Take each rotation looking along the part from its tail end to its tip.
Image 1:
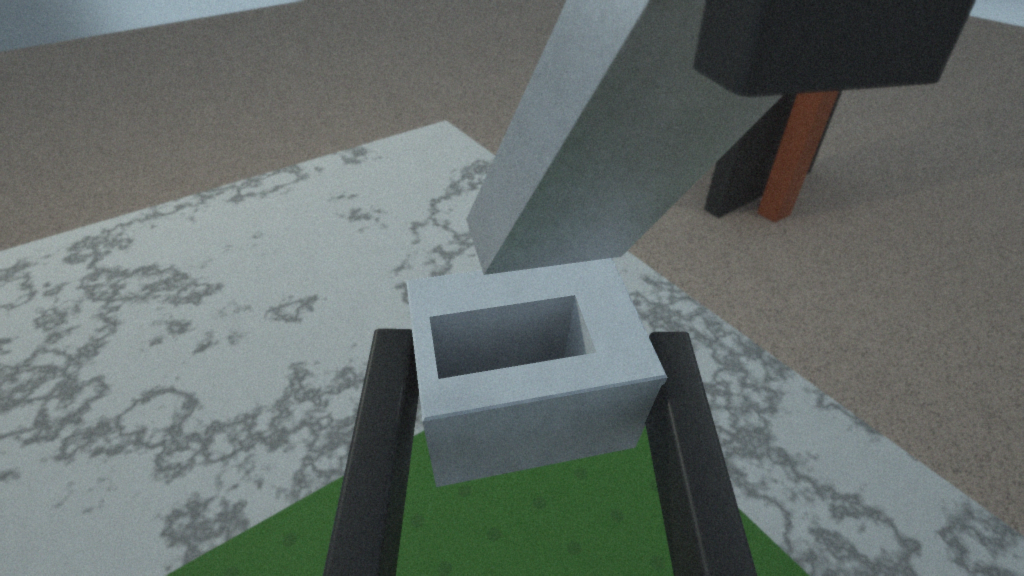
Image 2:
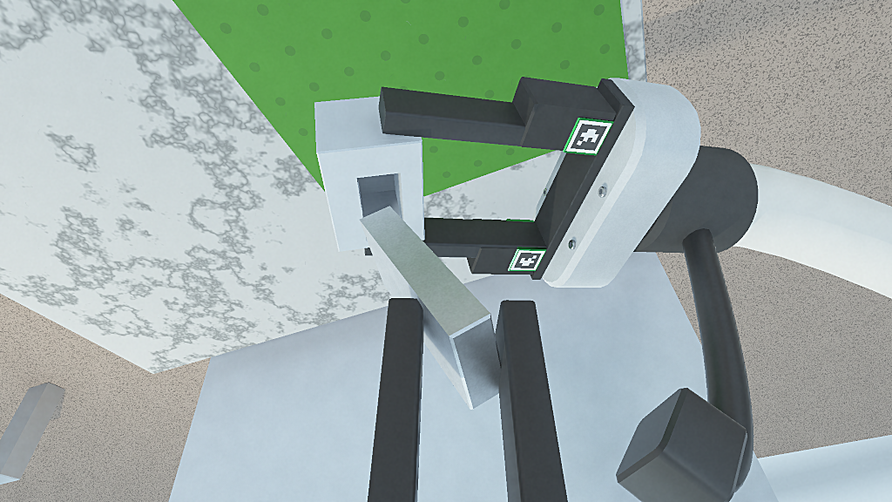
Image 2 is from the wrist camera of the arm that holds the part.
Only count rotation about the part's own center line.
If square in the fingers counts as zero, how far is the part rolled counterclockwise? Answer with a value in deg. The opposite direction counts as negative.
15
